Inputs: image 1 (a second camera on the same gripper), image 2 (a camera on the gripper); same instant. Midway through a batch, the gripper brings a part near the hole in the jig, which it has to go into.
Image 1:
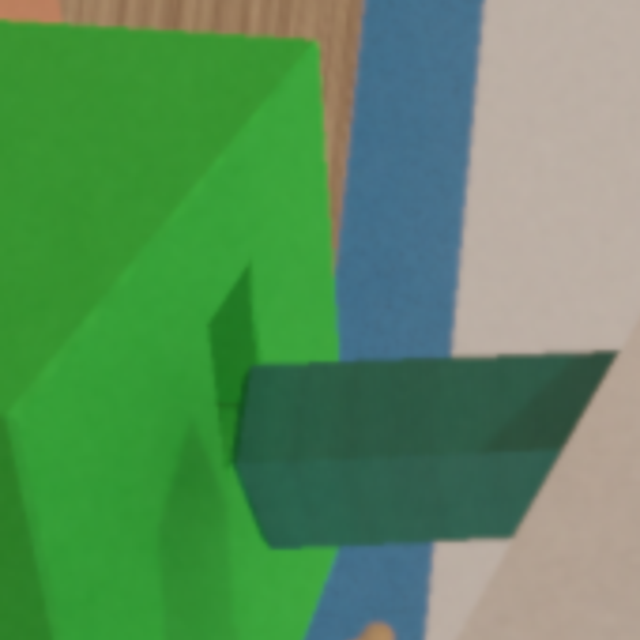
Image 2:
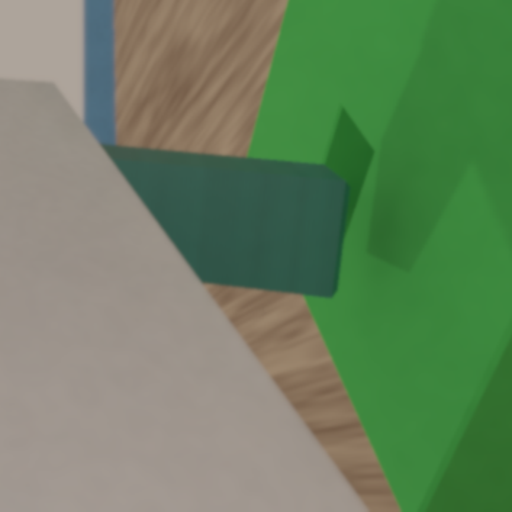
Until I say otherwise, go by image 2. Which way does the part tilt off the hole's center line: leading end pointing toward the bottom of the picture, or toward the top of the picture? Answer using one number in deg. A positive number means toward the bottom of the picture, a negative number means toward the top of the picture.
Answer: +1
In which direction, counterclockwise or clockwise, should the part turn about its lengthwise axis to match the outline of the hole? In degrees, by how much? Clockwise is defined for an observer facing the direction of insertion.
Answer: 21° clockwise
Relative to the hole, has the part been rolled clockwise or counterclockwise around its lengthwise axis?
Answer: Counterclockwise
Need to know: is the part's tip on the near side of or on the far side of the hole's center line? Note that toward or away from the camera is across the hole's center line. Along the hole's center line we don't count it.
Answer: Near side
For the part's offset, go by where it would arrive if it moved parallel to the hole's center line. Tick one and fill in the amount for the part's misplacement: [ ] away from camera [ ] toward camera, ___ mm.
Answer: Toward camera, 8.4 mm
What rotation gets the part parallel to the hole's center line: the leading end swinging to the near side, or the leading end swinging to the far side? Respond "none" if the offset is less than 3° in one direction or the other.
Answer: Far side
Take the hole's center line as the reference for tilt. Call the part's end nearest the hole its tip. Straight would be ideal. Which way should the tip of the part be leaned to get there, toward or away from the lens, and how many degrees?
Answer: Away from the lens, 8°
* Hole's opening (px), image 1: (239, 368)
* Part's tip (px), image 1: (252, 459)
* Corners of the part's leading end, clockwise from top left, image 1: (242, 378), (271, 458), (261, 537), (230, 460)
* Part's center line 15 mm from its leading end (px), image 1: (477, 450)
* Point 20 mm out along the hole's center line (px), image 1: (511, 389)
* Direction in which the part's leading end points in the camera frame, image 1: [-1.00, 0.04, -0.04]
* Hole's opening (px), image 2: (339, 179)
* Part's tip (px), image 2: (334, 229)
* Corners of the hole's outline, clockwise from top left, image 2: (340, 105), (373, 152), (338, 253), (310, 202)
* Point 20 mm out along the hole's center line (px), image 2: (148, 164)
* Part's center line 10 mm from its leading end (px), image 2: (225, 218)
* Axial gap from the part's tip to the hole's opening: 4.0 mm
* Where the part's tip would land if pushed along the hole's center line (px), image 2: (376, 232)
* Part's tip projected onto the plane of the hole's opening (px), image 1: (193, 455)
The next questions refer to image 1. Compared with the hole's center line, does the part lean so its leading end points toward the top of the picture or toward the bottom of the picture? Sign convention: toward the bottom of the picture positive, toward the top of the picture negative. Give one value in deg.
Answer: +7
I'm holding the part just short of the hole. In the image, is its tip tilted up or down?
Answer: Down
